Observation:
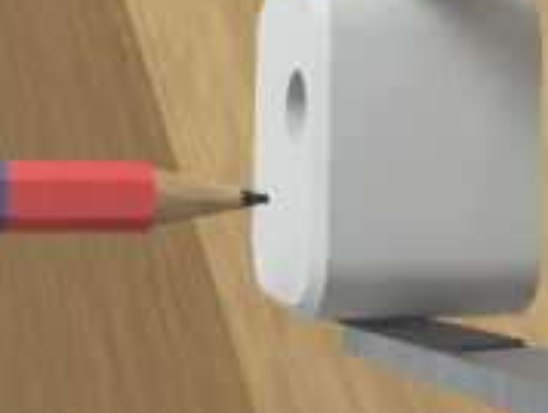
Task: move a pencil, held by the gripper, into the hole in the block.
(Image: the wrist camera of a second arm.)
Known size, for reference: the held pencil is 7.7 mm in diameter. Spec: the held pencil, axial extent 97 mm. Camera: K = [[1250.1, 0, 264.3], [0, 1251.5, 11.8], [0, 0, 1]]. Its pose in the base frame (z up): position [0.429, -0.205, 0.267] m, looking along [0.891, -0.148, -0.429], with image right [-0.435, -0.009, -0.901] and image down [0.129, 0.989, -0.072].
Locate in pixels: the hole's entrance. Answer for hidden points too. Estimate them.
(295, 107)
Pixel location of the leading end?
(268, 198)
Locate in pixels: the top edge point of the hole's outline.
(296, 69)
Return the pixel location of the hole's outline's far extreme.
(286, 108)
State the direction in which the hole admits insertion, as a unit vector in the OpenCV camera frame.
[0.97, 0.04, 0.24]
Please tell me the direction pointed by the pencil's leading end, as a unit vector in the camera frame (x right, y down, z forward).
[0.97, 0.04, 0.24]
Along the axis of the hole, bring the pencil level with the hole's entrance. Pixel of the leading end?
(301, 199)
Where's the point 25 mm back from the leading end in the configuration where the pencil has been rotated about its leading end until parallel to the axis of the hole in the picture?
(45, 196)
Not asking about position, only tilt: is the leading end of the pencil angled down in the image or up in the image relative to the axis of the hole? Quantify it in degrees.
0 degrees
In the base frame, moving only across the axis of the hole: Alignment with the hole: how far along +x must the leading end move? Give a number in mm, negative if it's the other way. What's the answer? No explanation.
2.7
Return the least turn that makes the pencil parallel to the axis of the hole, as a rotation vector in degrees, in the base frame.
[0, 0, 0]
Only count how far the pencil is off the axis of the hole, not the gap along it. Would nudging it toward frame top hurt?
No
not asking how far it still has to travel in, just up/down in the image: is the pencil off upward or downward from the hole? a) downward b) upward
a
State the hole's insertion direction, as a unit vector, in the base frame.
[-0.21, 0.00, -0.98]
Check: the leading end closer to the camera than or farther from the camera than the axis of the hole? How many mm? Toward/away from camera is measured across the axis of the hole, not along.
closer, 3.2 mm
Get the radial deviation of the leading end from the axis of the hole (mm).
11.0 mm
